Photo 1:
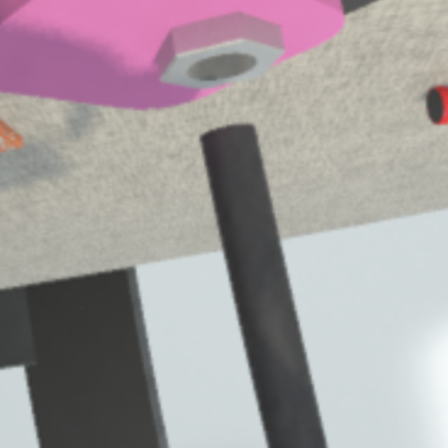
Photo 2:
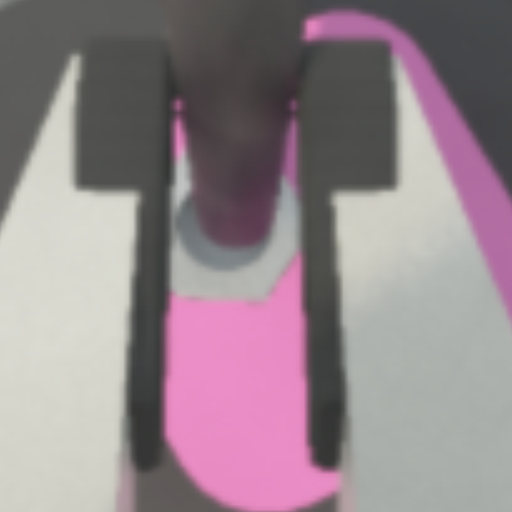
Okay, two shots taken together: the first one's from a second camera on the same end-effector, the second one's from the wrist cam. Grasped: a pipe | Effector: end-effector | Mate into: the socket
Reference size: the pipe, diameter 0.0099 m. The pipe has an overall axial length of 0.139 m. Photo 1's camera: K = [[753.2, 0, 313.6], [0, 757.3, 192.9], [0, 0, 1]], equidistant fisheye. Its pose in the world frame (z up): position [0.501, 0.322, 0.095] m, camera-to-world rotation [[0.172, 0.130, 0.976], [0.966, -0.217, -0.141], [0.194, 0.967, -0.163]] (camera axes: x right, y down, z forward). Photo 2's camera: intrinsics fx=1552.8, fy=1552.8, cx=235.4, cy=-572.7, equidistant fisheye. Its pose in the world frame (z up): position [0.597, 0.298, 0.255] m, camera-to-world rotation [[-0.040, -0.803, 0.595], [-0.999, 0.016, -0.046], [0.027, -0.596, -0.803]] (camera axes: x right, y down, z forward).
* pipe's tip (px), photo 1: (227, 132)
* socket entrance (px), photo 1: (222, 67)
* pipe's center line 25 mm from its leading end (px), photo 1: (258, 275)
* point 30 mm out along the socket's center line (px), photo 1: (252, 235)
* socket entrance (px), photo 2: (225, 223)
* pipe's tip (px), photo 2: (235, 211)
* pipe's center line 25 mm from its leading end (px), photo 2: (235, 176)
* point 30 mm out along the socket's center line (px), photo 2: (230, 191)
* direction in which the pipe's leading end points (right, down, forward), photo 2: [0.00, 0.61, 0.79]
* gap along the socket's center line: 1.17 cm
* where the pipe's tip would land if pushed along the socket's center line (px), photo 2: (233, 222)
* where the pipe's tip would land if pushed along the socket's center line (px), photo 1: (216, 69)
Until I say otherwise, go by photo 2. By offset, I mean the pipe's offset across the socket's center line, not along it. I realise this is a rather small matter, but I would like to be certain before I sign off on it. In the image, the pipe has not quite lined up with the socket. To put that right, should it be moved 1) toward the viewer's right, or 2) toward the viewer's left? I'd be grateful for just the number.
2
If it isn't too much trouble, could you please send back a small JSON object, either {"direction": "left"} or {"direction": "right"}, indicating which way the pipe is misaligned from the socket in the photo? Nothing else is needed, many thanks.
{"direction": "right"}
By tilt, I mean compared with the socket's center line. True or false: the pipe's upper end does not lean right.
true
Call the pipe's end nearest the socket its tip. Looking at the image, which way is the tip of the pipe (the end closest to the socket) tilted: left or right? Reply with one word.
right
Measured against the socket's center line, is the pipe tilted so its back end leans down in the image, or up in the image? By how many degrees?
1° up
